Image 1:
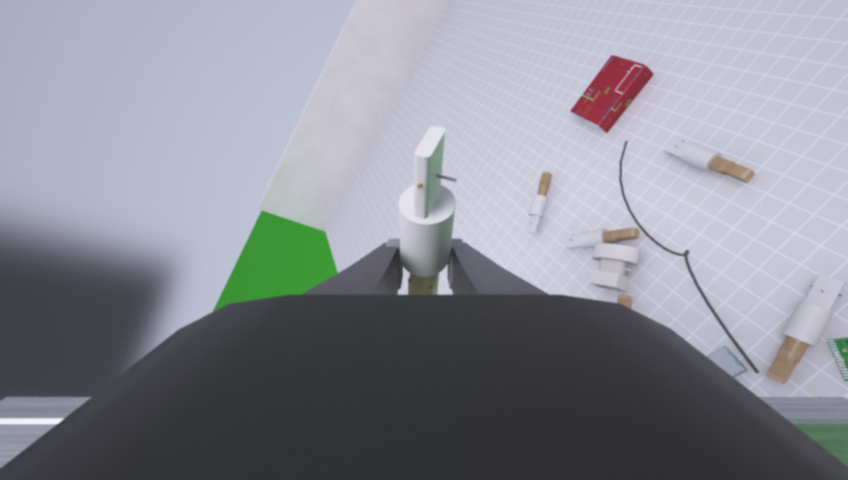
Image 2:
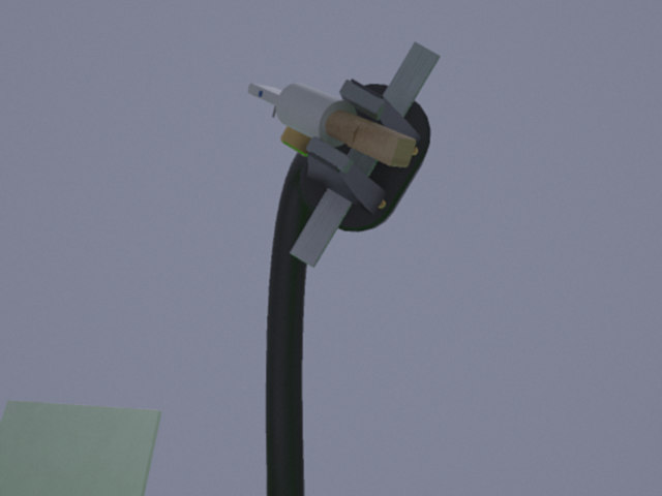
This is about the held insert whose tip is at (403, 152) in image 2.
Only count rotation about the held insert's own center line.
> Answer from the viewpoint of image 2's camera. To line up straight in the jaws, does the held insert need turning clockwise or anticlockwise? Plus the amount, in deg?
clockwise, 19 deg
